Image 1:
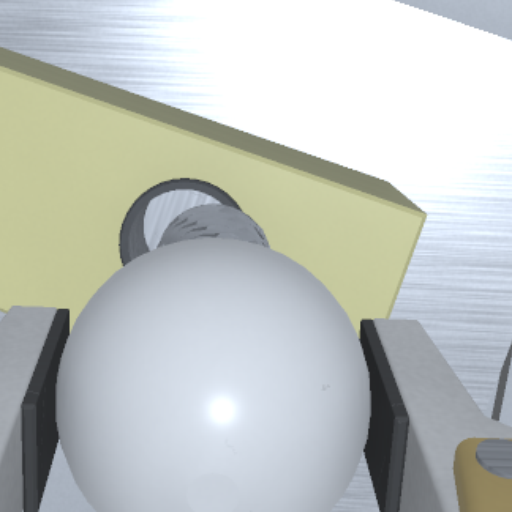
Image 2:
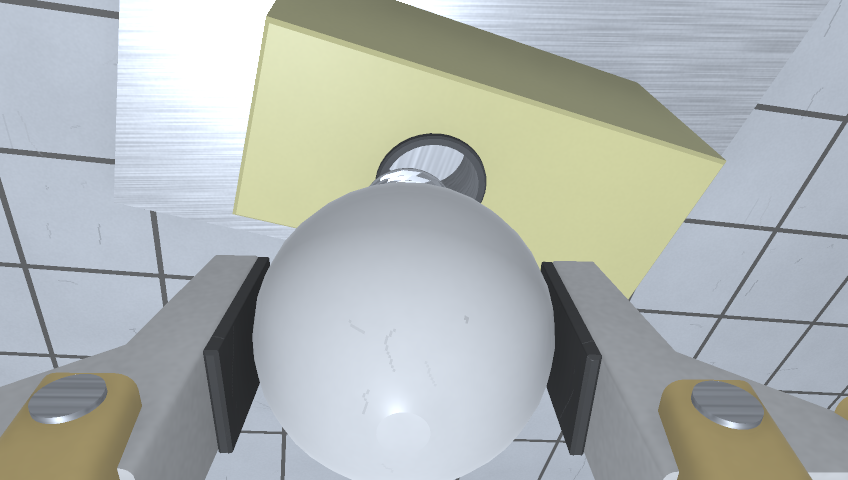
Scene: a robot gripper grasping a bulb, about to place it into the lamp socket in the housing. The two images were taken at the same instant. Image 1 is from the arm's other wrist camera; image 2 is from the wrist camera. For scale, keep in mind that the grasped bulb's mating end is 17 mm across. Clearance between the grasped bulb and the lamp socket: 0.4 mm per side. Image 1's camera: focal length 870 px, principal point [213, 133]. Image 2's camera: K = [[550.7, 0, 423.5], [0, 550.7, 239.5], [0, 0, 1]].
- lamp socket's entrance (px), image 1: [184, 245]
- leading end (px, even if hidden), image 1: [213, 254]
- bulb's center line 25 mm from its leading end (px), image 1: [213, 337]
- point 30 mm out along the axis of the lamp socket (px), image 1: [162, 292]
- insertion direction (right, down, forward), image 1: [0.06, -0.06, 1.00]
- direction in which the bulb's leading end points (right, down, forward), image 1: [0.00, -0.27, 0.96]
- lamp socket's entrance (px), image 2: [431, 188]
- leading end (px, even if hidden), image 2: [407, 212]
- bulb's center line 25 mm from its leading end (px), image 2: [406, 278]
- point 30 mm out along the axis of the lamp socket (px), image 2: [450, 294]
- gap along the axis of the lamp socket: 7.6 mm
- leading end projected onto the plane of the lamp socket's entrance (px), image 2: [405, 190]
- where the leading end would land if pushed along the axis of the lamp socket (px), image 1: [216, 244]
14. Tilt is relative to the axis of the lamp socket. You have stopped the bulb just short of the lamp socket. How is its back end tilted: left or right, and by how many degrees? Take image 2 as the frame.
Left, 2°
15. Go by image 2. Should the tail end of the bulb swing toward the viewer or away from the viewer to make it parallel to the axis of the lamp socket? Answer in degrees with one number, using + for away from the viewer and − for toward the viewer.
12
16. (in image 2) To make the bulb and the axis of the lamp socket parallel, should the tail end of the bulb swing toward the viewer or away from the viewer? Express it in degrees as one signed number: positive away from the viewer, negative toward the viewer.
12
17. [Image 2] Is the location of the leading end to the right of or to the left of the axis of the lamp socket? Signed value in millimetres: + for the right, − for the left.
-4.9
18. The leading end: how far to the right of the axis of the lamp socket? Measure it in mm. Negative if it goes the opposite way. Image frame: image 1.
4.9
